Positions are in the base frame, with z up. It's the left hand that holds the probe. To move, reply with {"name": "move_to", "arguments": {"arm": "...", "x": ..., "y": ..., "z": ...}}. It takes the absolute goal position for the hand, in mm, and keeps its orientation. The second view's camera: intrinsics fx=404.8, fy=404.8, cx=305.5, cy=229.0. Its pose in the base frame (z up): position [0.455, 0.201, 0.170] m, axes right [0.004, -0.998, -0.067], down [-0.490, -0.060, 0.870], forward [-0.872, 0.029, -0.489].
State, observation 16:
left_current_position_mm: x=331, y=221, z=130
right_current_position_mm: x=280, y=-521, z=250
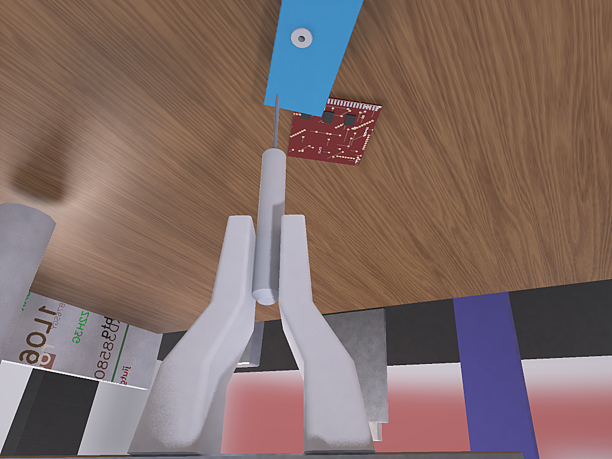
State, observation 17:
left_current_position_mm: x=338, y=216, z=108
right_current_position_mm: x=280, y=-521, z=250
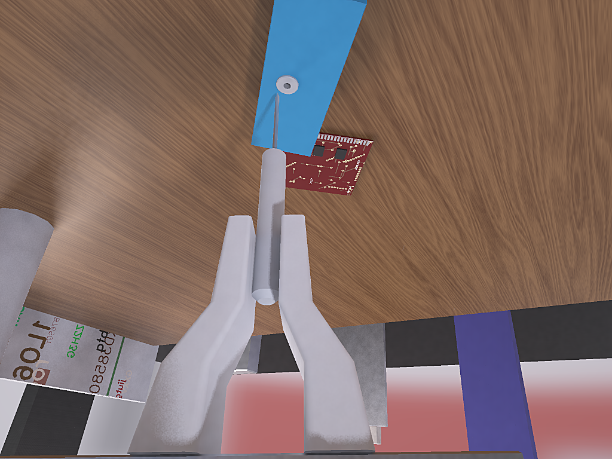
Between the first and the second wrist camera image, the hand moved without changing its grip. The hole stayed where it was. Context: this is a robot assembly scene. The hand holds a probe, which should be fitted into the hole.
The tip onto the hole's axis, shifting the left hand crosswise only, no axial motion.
{"name": "move_to", "arguments": {"arm": "left", "x": 341, "y": 212, "z": 108}}

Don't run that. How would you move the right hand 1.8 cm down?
{"name": "move_to", "arguments": {"arm": "right", "x": 280, "y": -521, "z": 232}}

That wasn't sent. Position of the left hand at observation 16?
x=331, y=221, z=130
